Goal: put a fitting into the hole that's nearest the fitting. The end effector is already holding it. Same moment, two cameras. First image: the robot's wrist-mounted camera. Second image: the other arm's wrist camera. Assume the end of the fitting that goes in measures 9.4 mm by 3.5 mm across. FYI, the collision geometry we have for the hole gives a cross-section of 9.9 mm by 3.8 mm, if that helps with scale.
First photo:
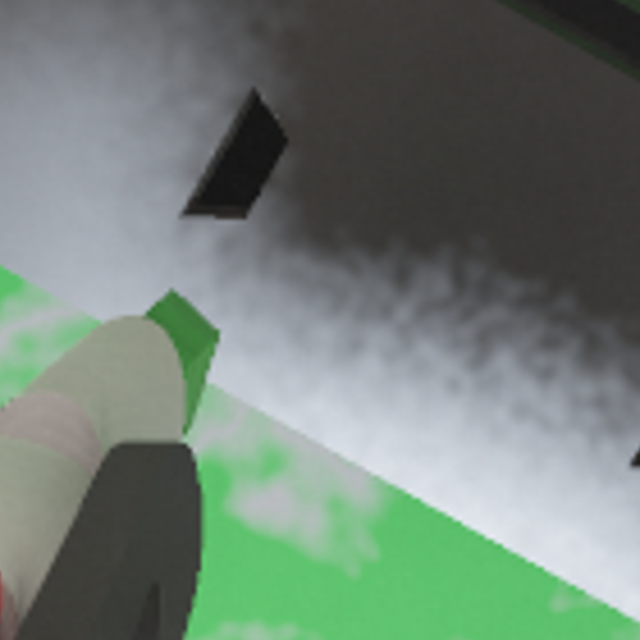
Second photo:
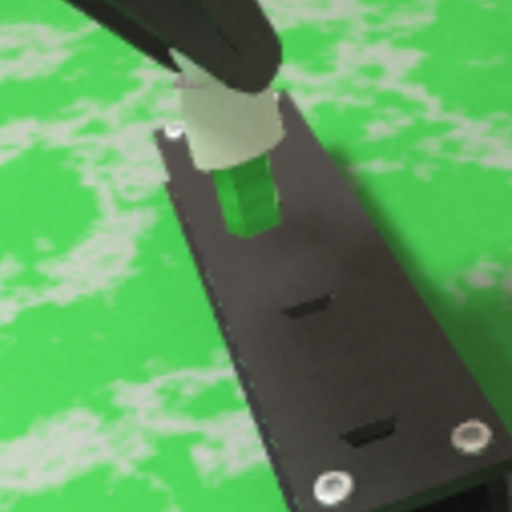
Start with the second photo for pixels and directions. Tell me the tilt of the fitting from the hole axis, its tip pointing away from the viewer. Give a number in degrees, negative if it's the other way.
0.6
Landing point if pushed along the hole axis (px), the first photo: (281, 270)
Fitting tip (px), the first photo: (179, 369)
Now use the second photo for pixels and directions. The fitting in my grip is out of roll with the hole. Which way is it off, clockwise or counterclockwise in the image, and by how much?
Counterclockwise, by 12.0°.
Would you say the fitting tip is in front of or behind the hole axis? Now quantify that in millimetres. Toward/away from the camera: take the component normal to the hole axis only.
In front, 6.4 mm
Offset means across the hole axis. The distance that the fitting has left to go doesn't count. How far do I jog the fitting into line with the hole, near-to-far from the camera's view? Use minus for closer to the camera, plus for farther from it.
+6.4 mm
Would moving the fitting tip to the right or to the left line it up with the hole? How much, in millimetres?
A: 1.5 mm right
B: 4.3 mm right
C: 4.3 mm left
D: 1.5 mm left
B
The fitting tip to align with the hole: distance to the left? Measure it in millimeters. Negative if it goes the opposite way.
-4.3
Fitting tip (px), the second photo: (259, 225)
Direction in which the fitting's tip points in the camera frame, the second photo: [0.17, 0.80, 0.58]
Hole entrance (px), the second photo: (308, 307)
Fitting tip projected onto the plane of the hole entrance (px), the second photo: (290, 335)
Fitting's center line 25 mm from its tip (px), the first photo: (37, 513)
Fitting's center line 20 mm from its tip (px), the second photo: (231, 117)
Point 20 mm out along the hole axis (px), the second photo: (283, 213)
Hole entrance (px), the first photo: (242, 165)
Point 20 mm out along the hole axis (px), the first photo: (149, 237)
